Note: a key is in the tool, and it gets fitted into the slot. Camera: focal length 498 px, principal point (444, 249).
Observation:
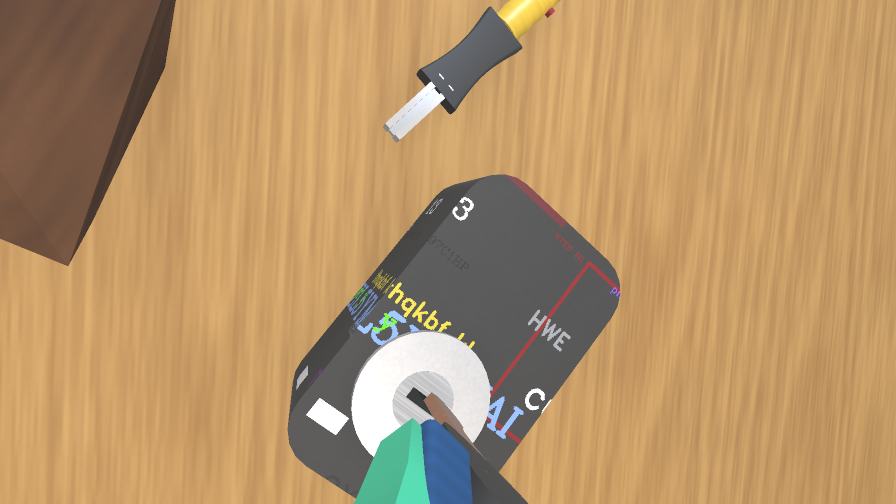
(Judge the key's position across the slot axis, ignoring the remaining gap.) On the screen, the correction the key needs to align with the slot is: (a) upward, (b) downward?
(b) downward
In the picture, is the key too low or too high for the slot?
It's too high in the picture.
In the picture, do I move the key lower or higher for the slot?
Move it lower in the picture.
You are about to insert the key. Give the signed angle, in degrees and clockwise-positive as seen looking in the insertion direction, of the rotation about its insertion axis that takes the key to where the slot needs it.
-7°
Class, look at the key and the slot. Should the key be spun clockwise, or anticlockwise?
anticlockwise
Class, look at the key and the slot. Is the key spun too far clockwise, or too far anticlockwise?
clockwise
